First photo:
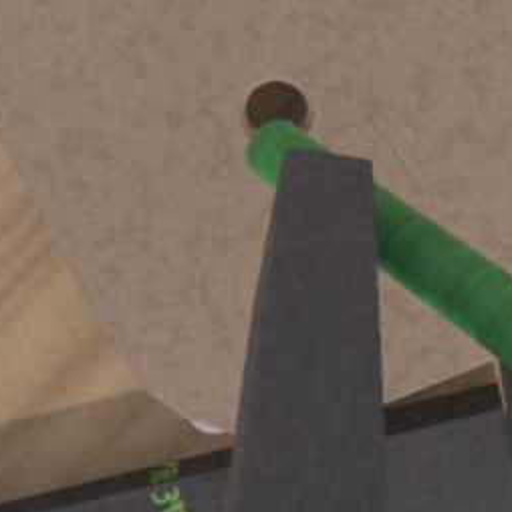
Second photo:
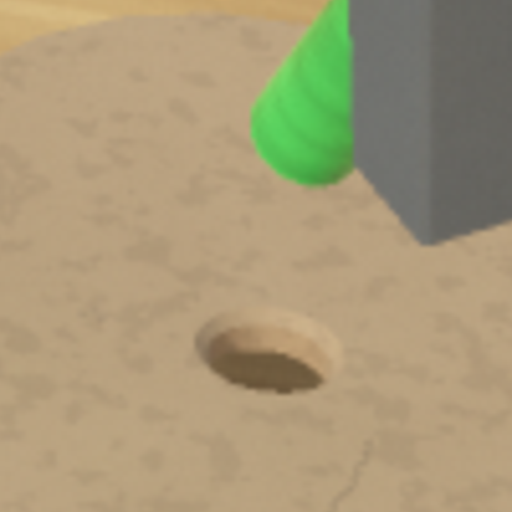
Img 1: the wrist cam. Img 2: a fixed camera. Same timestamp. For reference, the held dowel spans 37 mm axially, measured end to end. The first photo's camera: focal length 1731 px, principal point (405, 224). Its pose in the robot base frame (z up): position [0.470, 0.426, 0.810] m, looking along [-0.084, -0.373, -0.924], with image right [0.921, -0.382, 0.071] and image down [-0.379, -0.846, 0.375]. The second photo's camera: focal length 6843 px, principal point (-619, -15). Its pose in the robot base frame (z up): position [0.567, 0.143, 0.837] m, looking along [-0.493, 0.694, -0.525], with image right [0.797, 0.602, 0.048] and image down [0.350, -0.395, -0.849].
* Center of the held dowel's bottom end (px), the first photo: (273, 150)
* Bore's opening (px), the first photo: (276, 113)
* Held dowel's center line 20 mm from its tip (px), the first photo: (408, 246)
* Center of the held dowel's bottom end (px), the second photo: (307, 132)
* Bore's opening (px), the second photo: (270, 349)
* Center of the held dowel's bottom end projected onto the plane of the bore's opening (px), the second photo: (276, 343)
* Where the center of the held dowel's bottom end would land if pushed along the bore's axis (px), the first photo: (273, 107)

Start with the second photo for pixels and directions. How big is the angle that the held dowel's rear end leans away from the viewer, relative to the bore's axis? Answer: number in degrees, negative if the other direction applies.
-28

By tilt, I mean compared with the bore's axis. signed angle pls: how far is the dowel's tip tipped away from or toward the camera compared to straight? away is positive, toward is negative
+28°

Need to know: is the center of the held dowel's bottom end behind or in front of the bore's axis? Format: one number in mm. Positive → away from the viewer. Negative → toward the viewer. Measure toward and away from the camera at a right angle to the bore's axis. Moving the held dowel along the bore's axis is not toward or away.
1

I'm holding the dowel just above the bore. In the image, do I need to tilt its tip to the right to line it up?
Yes
